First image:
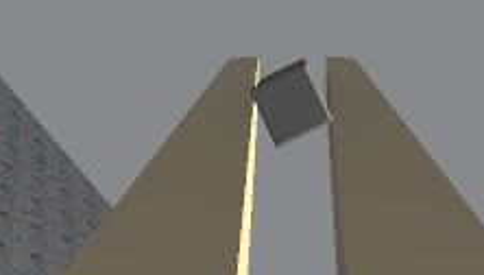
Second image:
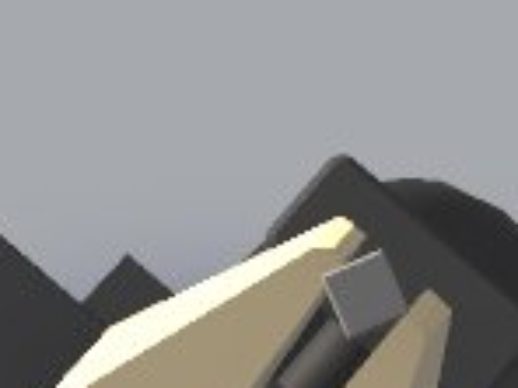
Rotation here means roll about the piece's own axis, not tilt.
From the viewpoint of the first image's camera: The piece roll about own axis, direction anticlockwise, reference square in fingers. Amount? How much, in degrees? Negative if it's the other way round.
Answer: 26
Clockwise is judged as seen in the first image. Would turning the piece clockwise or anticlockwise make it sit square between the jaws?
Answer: Clockwise
